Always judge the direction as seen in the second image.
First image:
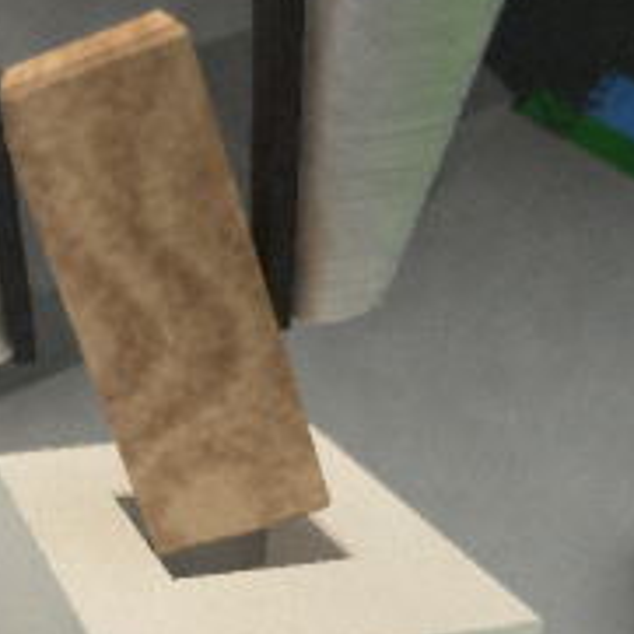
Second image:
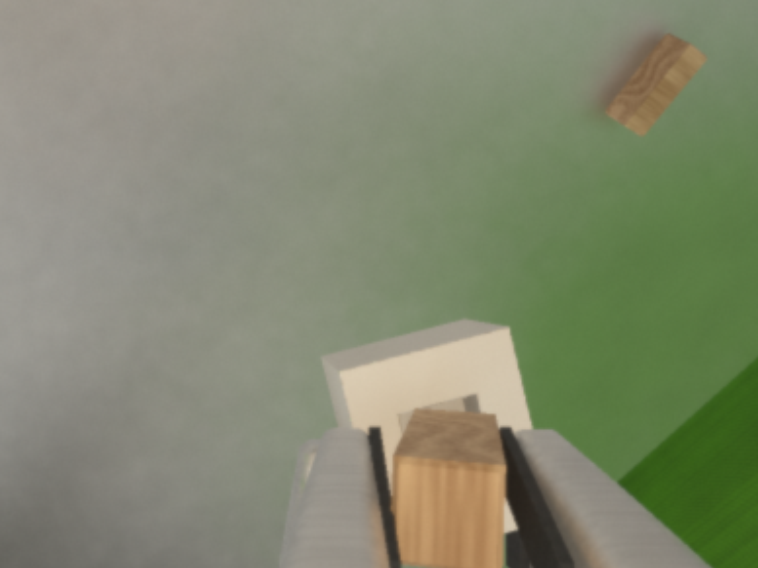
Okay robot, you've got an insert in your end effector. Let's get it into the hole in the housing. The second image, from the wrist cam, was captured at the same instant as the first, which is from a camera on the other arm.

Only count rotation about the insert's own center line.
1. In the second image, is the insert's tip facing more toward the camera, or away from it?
away

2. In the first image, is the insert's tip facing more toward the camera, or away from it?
away
